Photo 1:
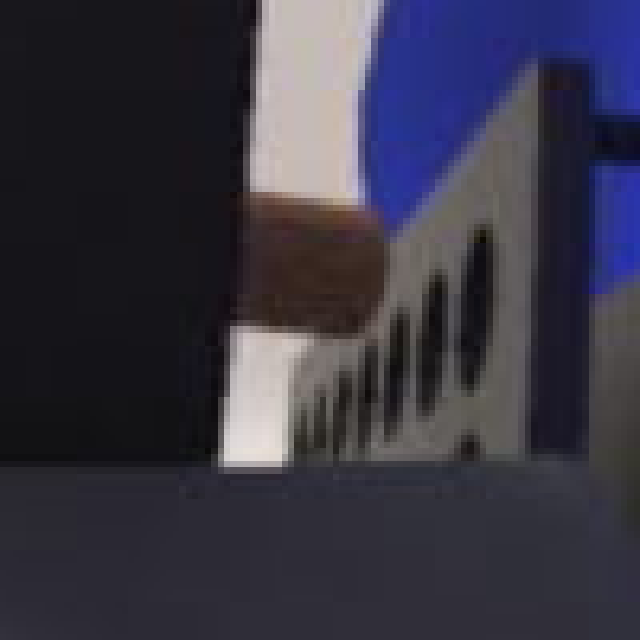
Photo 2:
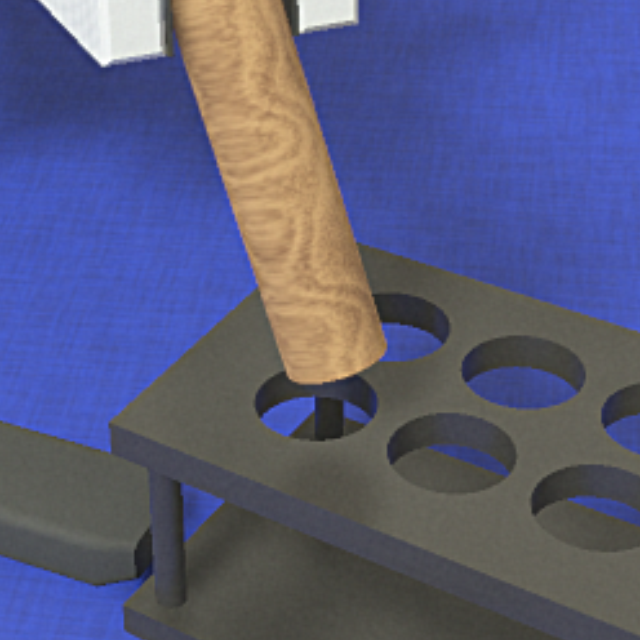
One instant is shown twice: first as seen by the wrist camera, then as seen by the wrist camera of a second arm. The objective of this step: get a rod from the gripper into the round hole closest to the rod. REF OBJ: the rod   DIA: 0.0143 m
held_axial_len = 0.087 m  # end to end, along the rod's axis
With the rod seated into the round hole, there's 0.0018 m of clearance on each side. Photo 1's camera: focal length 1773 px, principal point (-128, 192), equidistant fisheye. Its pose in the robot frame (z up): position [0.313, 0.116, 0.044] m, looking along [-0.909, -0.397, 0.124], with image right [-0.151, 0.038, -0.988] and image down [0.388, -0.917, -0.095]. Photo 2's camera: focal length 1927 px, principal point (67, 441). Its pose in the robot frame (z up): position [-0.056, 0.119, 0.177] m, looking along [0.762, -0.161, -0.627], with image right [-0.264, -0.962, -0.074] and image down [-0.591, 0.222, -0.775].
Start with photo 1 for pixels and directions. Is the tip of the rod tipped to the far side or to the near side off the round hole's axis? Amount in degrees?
22° to the far side
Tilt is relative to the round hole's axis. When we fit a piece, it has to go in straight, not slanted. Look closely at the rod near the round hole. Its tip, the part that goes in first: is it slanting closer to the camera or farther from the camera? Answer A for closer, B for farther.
B
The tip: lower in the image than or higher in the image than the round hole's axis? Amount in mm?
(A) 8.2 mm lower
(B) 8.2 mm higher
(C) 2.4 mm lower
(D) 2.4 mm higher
D
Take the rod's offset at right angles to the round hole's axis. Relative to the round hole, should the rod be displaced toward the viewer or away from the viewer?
Toward the viewer
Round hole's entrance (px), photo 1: (475, 308)
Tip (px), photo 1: (353, 273)
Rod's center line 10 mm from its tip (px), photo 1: (271, 262)
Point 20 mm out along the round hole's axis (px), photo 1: (285, 290)
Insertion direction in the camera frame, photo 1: [0.99, 0.09, -0.12]
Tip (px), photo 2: (336, 359)
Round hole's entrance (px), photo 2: (316, 402)
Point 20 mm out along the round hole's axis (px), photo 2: (317, 288)
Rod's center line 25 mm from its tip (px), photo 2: (284, 193)
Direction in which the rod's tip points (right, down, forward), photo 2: [0.33, 0.87, 0.37]
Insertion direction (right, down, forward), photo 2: [0.07, 0.78, 0.63]
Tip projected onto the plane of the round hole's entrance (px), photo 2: (335, 428)
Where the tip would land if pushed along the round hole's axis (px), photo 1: (465, 283)
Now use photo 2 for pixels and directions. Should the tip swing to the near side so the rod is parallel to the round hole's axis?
No
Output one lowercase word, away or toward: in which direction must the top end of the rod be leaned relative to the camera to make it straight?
toward
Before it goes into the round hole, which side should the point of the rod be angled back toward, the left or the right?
It should be angled back toward the left.
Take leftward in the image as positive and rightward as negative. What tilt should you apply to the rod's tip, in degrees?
17°
